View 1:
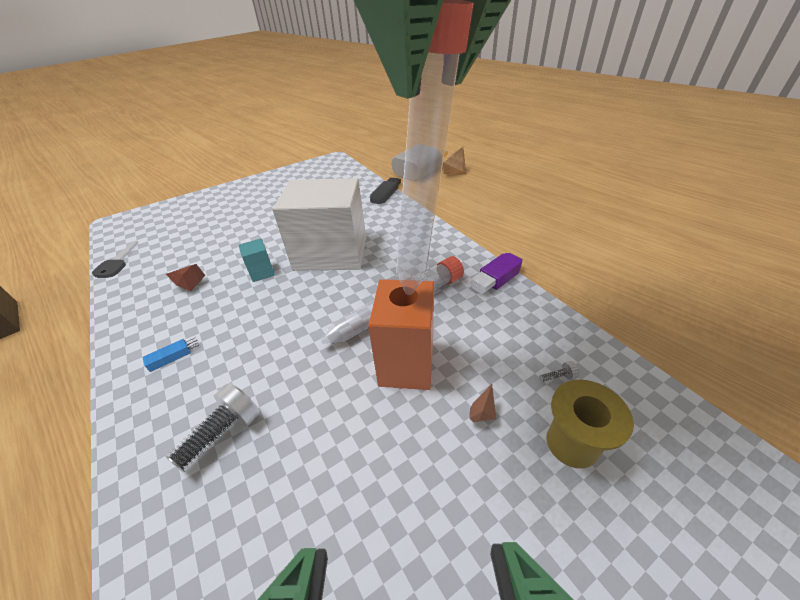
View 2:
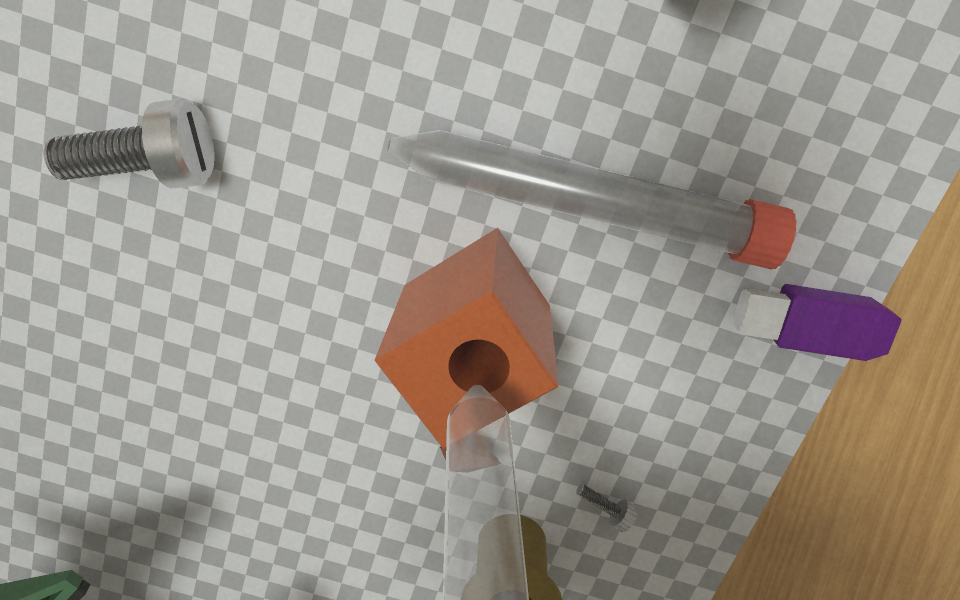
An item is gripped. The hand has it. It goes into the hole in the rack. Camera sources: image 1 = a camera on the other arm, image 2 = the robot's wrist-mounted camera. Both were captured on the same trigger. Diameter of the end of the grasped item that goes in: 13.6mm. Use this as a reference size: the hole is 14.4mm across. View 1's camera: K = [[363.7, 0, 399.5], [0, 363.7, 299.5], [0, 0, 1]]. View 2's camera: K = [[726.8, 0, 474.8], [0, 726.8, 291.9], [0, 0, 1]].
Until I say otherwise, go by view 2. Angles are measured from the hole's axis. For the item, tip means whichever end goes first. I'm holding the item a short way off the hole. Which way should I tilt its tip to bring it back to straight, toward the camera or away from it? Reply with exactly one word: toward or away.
away
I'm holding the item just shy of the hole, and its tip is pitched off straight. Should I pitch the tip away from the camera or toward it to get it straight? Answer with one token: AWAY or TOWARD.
AWAY
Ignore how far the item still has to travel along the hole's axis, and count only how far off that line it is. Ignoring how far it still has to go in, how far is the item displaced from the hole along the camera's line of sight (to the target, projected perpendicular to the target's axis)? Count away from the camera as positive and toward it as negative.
+3.7 mm
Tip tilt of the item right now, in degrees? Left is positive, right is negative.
+5°
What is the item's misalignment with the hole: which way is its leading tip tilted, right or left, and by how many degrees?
Left, 5 degrees
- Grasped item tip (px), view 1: (408, 292)
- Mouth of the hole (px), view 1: (403, 296)
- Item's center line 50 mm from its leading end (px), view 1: (419, 196)
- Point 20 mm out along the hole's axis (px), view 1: (401, 263)
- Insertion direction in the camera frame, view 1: [0.05, 0.72, 0.69]
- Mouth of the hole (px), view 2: (479, 367)
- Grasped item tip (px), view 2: (477, 390)
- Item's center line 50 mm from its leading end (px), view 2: (484, 562)
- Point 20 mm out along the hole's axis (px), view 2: (474, 412)
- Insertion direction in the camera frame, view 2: [0.05, -0.37, 0.93]
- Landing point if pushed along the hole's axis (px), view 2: (478, 381)
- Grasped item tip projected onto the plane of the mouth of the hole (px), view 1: (409, 299)
